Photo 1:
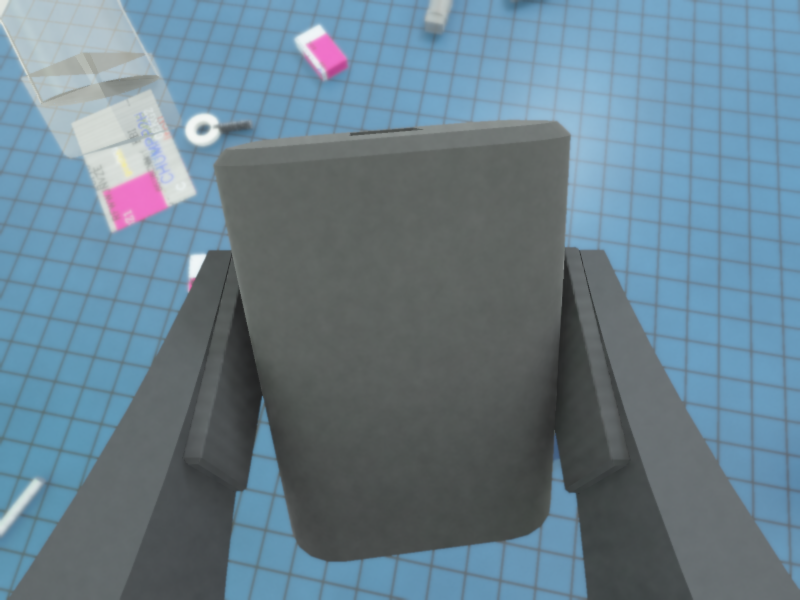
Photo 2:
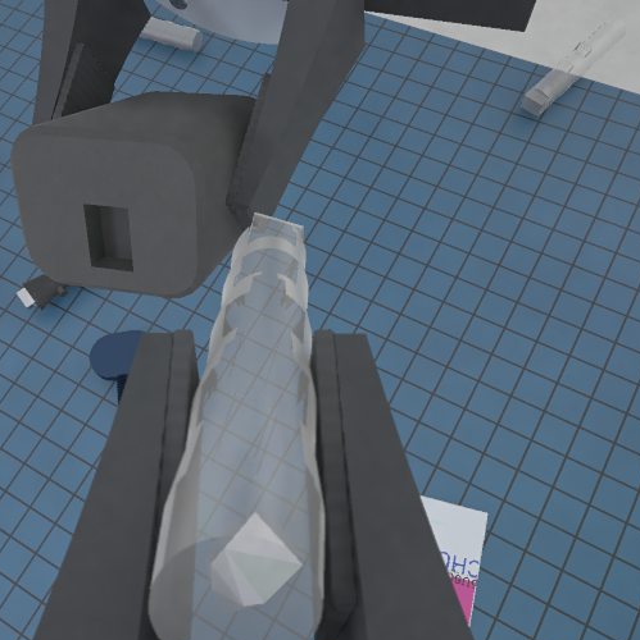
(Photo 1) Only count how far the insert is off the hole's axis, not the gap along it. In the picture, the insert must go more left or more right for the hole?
More right
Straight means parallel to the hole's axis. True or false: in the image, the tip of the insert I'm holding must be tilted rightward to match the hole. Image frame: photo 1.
False
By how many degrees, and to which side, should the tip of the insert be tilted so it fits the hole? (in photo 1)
12.3° to the left
